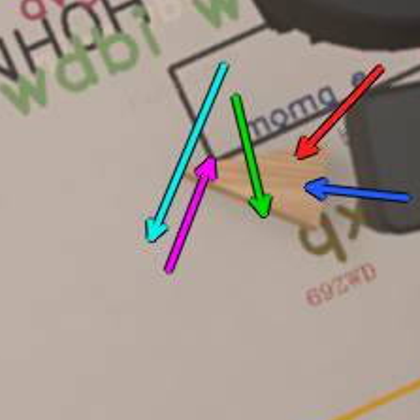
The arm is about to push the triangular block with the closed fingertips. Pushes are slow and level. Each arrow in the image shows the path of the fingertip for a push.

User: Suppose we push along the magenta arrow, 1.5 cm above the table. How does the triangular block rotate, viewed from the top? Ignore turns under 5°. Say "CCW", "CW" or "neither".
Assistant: CW
